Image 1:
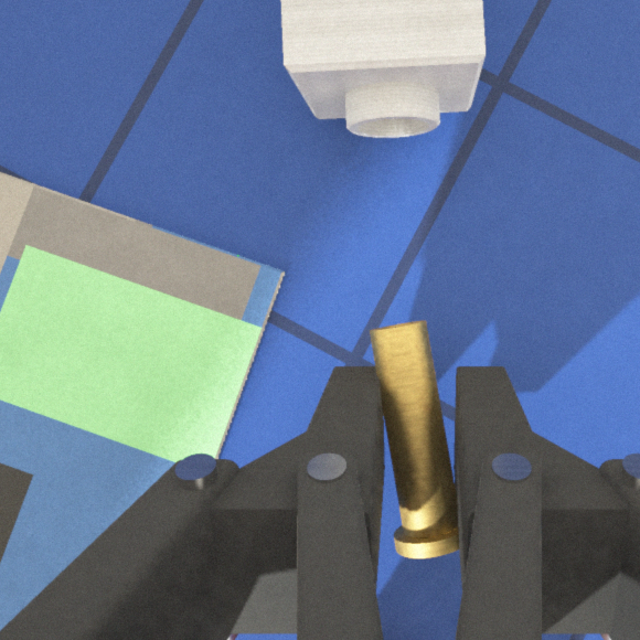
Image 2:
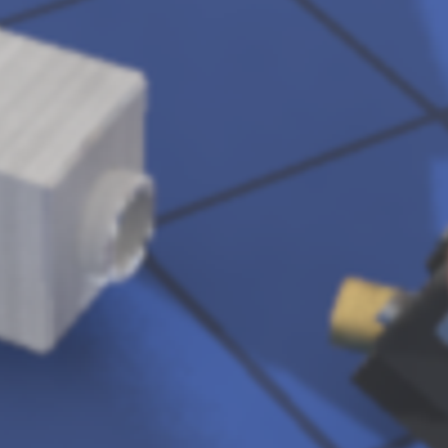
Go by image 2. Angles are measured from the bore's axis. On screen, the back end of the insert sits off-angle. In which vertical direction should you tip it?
Down
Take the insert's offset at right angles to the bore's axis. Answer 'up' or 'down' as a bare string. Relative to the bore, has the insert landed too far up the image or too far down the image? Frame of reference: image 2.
down
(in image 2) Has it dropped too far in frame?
Yes
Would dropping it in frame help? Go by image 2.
No
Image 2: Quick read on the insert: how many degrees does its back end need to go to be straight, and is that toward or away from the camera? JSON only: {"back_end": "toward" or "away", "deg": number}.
{"back_end": "toward", "deg": 5}
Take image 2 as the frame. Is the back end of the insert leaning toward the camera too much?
No
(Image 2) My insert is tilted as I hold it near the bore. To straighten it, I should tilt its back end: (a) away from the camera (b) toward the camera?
b
